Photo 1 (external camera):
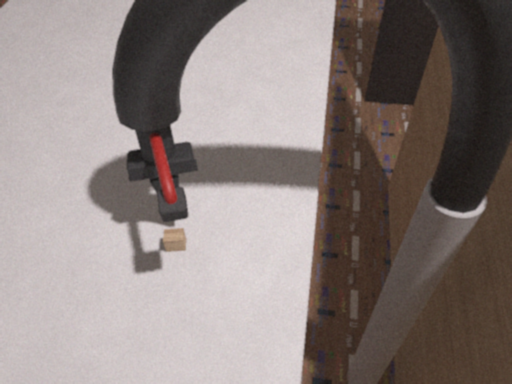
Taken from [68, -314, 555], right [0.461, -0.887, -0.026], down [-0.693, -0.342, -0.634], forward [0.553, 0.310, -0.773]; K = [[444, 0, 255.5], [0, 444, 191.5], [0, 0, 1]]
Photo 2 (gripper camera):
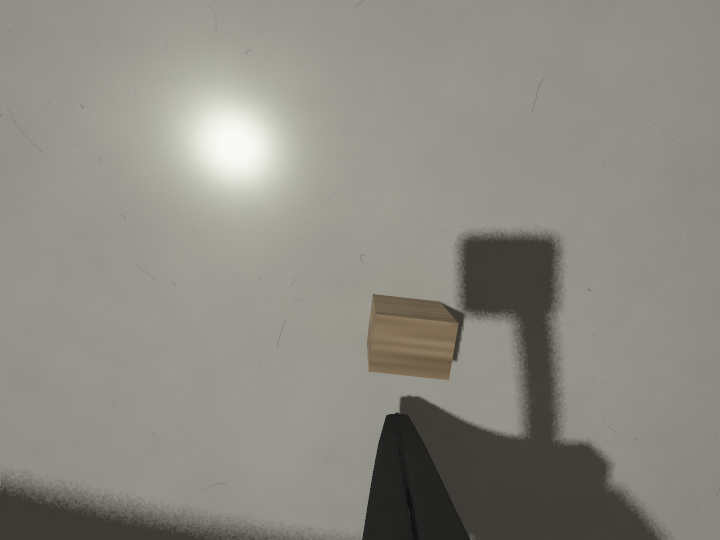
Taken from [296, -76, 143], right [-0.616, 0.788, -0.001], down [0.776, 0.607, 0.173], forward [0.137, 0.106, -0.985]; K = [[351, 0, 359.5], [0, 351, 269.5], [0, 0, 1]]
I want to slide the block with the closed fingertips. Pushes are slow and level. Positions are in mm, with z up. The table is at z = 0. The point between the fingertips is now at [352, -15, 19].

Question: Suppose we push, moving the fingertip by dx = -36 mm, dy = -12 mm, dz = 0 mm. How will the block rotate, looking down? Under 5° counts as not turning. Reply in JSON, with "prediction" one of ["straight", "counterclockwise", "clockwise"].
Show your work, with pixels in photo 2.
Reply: The push goes from [396, 421] to [434, 333].
In photo 2, it goes mostly up.
The center of mass is at [407, 333]. Projected to the push's height, it's at [409, 338].
The push's line passes right of the center of mass.
Pushing up, right of the center of mass, turns it counterclockwise.
Answer: {"prediction": "counterclockwise"}
